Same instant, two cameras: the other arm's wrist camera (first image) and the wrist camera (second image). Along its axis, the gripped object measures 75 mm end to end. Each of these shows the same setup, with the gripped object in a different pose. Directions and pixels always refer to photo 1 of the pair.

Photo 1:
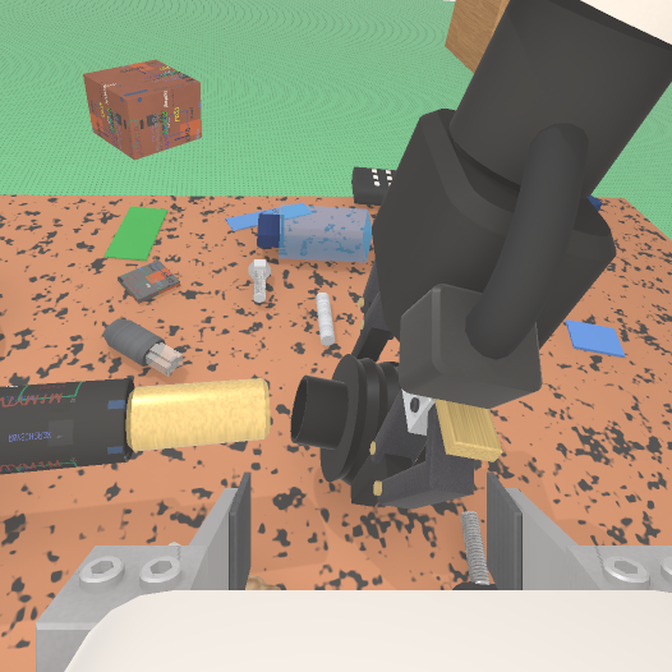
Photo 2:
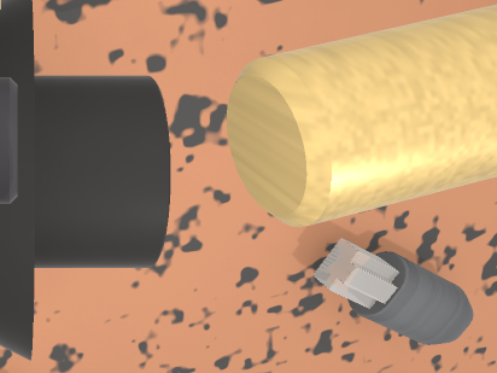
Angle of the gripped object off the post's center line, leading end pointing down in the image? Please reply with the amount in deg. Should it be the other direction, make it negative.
-14
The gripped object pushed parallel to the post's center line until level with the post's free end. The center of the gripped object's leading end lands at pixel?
(266,411)

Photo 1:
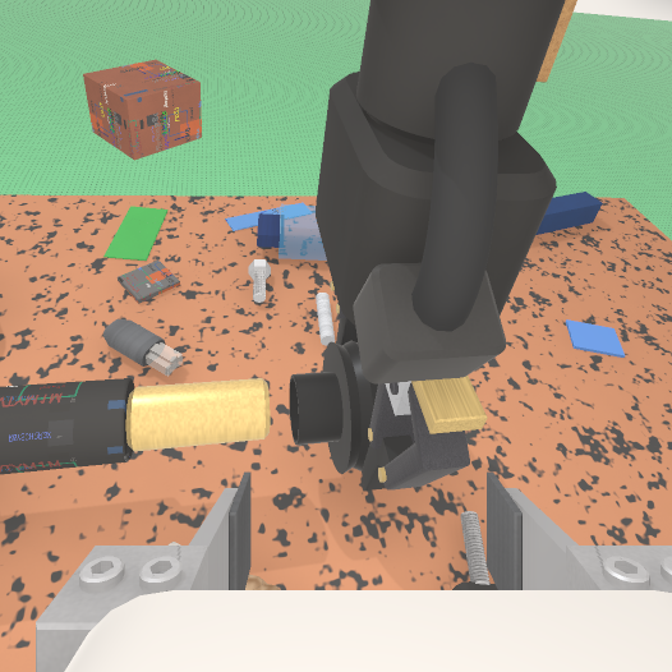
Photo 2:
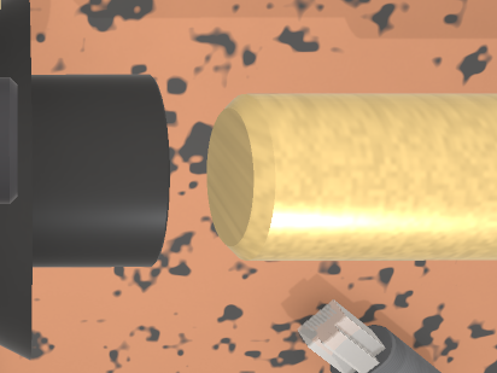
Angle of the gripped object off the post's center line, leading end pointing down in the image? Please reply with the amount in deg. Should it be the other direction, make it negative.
0
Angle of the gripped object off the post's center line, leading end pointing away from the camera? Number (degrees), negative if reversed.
0
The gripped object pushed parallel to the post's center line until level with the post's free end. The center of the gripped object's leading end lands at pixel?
(267,411)

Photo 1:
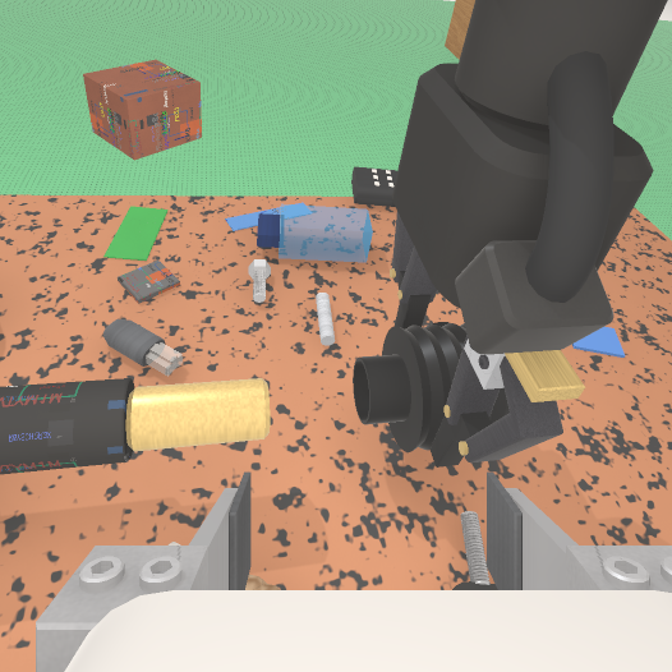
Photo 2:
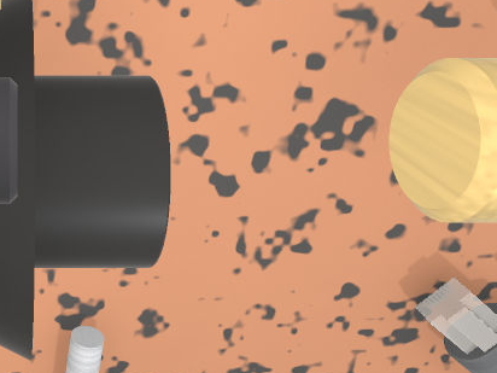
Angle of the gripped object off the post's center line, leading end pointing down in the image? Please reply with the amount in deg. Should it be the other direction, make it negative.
0
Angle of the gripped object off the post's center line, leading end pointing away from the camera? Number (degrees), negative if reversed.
0
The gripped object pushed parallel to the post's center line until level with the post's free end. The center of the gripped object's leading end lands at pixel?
(266,397)

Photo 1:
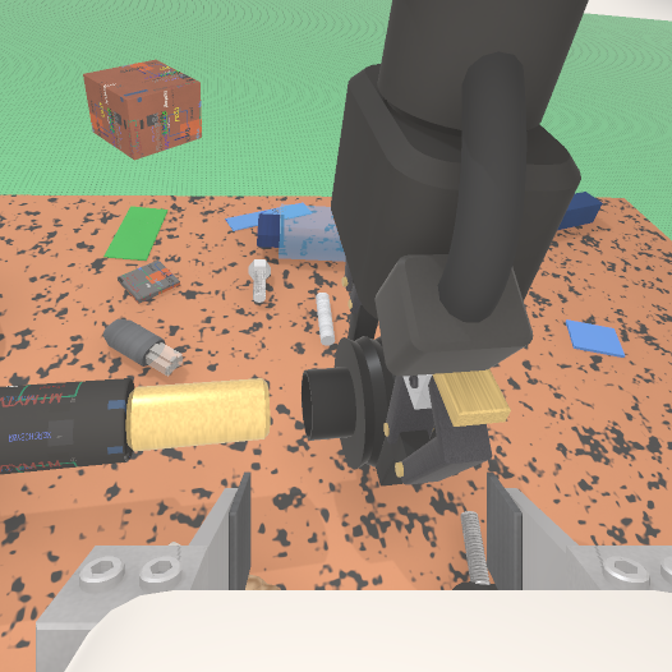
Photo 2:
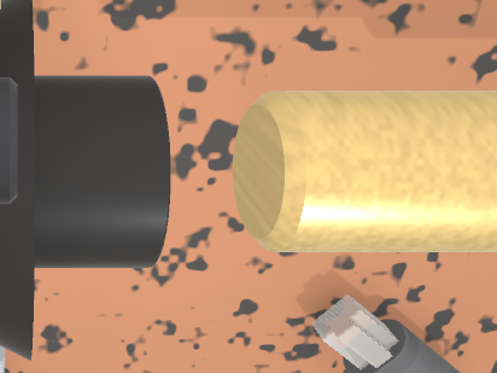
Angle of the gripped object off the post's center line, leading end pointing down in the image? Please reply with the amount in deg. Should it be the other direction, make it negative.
0
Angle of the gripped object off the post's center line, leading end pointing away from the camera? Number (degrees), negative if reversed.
0
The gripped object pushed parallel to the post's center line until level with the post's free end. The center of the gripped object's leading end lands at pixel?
(267,407)

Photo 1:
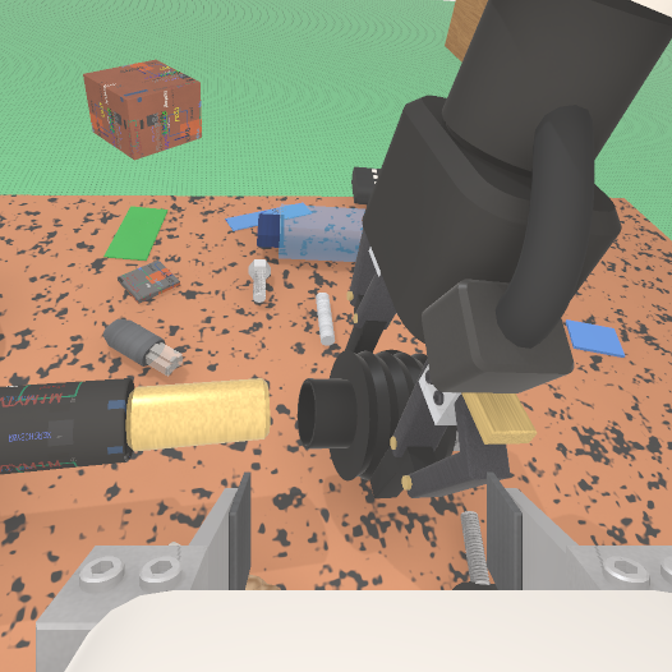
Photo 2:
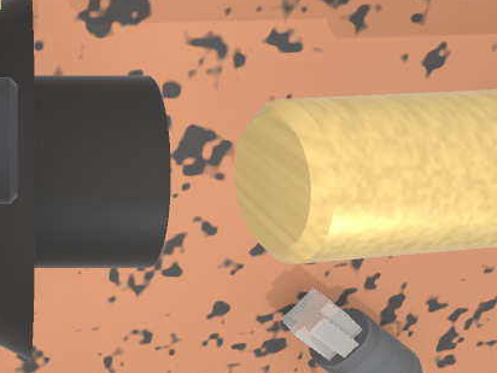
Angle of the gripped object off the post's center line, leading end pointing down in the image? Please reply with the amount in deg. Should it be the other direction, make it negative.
-5
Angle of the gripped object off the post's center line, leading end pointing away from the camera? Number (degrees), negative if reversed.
-8
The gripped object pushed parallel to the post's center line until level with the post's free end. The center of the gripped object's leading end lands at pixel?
(267,416)
